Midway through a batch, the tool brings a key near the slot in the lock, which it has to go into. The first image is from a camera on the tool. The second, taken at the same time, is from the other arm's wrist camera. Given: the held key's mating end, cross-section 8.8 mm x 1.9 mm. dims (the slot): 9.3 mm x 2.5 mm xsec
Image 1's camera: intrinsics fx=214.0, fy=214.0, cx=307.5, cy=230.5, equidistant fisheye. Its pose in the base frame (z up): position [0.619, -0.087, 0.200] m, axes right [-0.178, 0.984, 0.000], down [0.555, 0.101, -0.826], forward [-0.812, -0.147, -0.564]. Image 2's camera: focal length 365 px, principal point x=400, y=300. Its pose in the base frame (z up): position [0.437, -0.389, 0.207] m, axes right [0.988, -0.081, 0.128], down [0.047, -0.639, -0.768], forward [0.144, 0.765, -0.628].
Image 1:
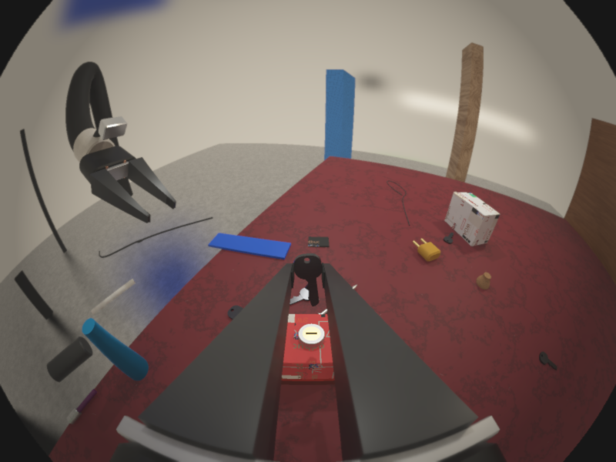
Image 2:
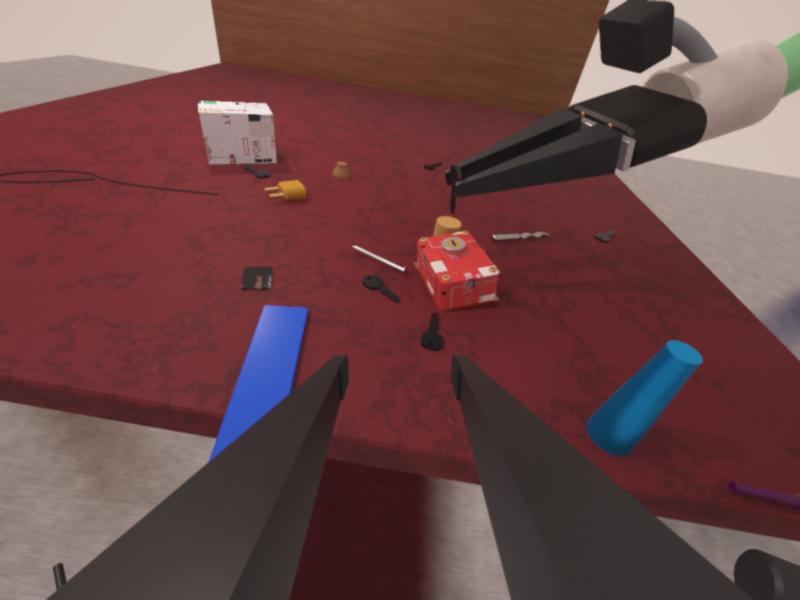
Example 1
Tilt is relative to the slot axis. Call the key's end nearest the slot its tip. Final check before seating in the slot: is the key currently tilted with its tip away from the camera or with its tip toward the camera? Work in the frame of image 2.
It is tilted with its tip 8° away from the camera.
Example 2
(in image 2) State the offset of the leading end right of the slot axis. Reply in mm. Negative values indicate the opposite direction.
-3.3
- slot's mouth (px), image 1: x=311, y=333
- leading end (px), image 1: x=313, y=305
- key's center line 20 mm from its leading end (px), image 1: x=310, y=284
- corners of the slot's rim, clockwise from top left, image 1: x=305, y=332, x=317, y=332, x=317, y=334, x=305, y=334
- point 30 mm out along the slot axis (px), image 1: x=312, y=309
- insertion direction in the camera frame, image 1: [0.00, 0.90, 0.43]
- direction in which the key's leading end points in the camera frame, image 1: [0.12, 0.92, 0.38]
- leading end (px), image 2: x=452, y=213
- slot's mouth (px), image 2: x=453, y=243
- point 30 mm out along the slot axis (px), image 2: x=456, y=214
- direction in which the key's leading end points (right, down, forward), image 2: [0.04, 0.65, 0.75]
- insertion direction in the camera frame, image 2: [0.02, 0.75, 0.66]
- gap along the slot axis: 30.7 mm
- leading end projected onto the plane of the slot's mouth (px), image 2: x=450, y=243
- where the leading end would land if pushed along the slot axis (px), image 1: x=313, y=330
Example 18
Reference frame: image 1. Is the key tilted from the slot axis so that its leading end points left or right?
right
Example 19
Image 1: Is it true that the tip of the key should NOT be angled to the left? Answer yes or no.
no
